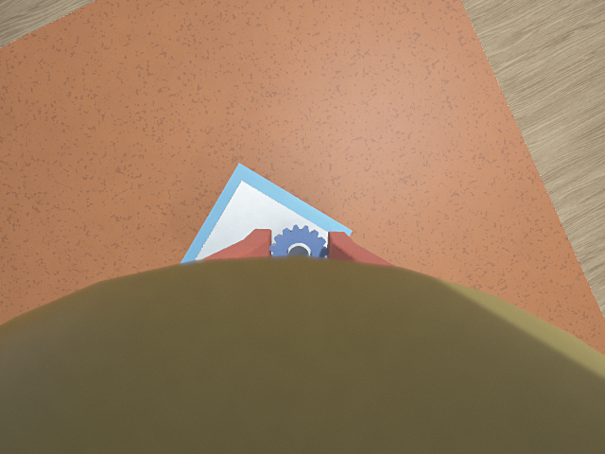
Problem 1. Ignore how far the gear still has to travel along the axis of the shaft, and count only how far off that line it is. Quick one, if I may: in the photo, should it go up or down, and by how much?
Down, 3.7 mm
